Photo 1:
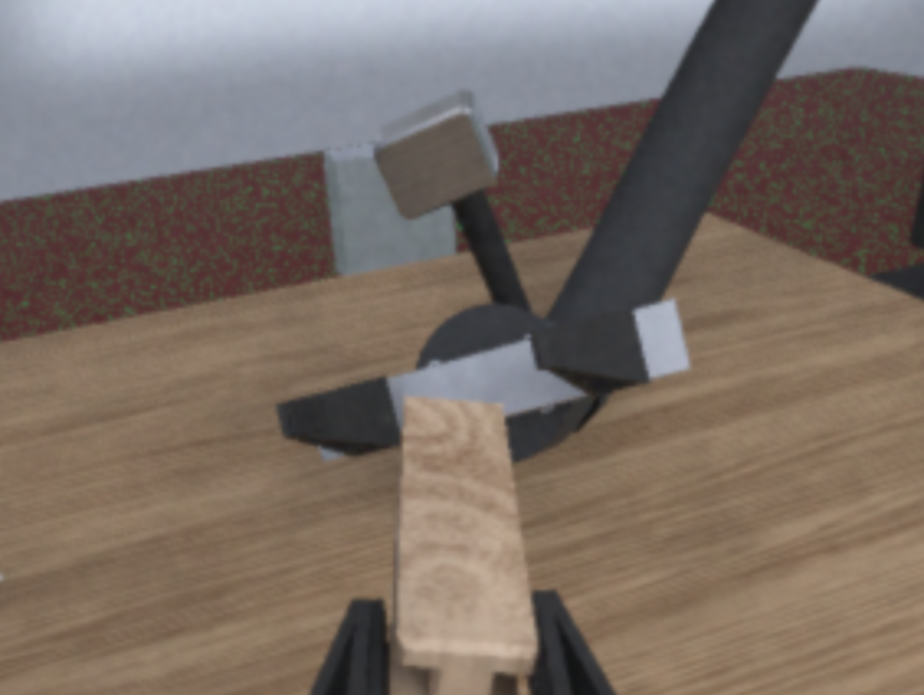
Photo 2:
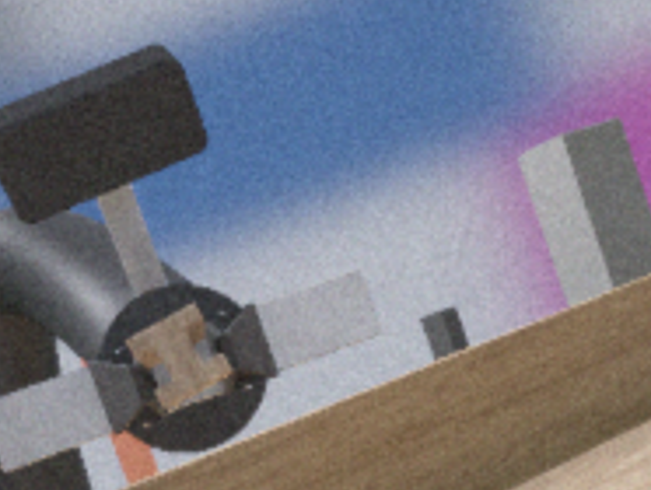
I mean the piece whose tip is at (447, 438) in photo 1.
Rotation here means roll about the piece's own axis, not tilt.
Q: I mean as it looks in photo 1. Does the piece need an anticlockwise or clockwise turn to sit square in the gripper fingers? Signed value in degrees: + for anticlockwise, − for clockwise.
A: +9.0
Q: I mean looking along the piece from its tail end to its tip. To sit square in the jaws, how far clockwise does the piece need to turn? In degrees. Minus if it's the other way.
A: -9.0
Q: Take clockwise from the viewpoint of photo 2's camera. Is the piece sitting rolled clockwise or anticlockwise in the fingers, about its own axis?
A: Anticlockwise
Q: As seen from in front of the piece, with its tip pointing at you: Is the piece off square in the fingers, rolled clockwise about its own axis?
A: No
